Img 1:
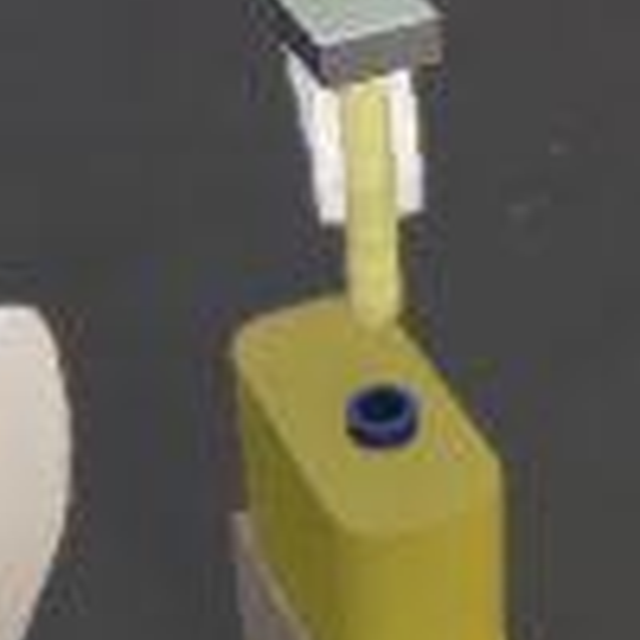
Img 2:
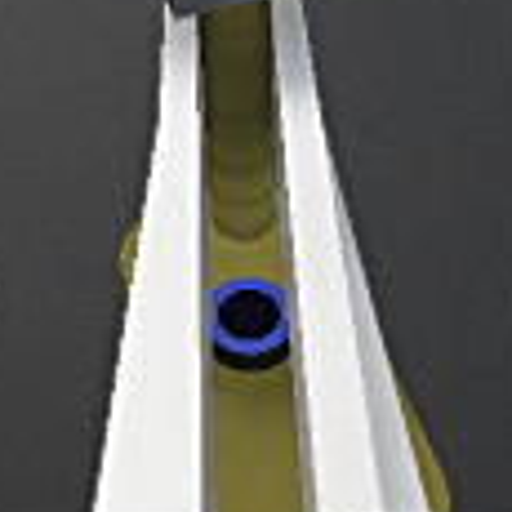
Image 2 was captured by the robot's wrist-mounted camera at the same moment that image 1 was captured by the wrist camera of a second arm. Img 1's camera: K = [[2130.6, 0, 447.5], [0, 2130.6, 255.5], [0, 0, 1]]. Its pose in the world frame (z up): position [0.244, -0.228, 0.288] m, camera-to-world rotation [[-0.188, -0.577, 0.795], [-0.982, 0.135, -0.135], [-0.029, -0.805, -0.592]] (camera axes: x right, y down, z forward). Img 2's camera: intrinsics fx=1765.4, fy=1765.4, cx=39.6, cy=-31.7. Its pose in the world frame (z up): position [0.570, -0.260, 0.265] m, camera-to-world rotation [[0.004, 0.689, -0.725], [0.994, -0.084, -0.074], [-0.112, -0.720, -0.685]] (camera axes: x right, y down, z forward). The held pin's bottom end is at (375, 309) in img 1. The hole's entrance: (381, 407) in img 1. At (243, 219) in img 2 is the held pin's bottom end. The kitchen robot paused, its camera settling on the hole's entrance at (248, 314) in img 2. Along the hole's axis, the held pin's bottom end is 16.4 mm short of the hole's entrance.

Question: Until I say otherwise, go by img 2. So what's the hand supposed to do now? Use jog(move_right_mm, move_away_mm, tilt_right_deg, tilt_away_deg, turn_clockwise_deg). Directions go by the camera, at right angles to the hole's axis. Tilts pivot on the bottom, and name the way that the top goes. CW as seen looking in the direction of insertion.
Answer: jog(0.0, 0.0, 0, 0, 0)
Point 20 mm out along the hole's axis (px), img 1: (373, 286)
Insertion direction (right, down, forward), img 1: [0.03, 0.81, 0.59]
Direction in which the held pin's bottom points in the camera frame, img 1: [0.03, 0.81, 0.59]
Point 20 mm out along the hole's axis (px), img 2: (242, 197)
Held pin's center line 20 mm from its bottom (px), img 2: (237, 87)
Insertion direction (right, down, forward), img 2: [0.11, 0.72, 0.69]
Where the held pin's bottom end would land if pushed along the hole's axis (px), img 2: (248, 314)
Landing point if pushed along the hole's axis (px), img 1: (381, 407)
